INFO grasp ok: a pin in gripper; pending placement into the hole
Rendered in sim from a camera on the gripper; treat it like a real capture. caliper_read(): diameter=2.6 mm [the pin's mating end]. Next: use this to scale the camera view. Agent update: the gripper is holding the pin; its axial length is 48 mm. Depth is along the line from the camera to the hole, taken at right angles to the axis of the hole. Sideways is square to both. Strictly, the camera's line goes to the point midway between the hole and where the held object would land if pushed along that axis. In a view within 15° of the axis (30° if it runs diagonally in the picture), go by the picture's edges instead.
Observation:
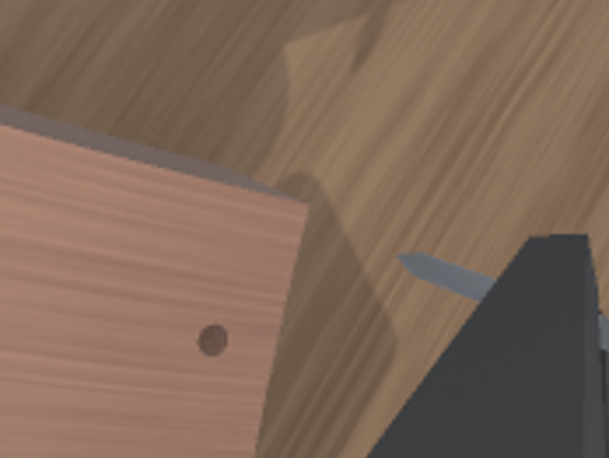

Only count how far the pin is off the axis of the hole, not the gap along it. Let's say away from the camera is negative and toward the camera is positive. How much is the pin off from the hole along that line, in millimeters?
-14.0 mm

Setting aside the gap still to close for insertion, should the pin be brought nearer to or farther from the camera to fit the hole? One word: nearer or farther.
nearer

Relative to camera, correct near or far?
Near

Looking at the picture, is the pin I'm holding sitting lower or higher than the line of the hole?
higher
